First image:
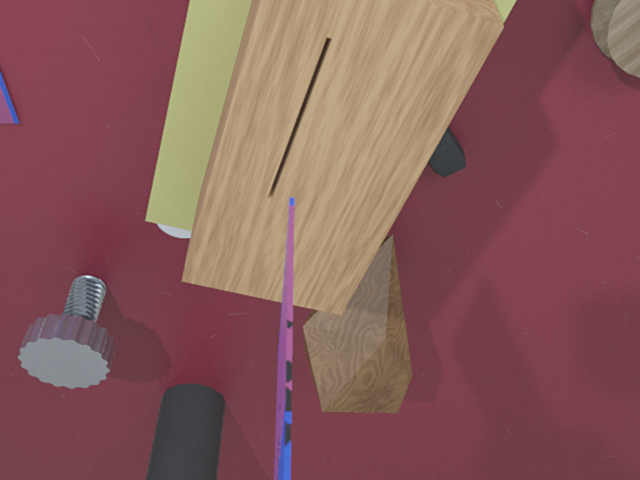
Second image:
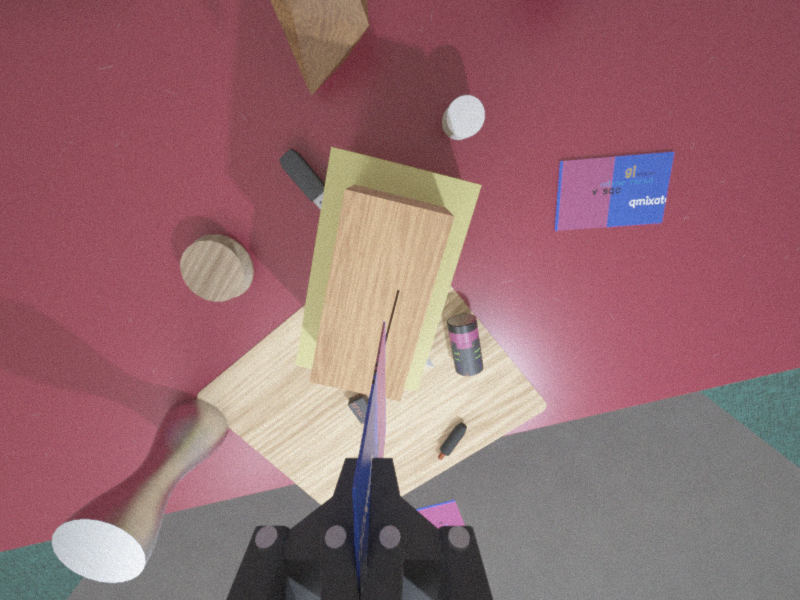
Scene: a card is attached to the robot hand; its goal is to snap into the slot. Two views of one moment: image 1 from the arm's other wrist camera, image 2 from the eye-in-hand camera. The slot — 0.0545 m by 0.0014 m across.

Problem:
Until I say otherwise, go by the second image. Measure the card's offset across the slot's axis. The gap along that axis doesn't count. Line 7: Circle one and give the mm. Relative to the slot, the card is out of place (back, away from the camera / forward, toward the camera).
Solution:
Forward, toward the camera, 4 mm
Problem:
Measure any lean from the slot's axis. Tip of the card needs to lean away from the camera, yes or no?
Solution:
No
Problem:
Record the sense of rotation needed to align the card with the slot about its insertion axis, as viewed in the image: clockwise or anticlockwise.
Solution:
clockwise
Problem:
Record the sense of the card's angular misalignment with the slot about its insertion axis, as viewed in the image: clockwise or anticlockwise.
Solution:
anticlockwise
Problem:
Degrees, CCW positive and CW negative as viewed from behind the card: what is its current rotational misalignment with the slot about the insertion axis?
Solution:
13°
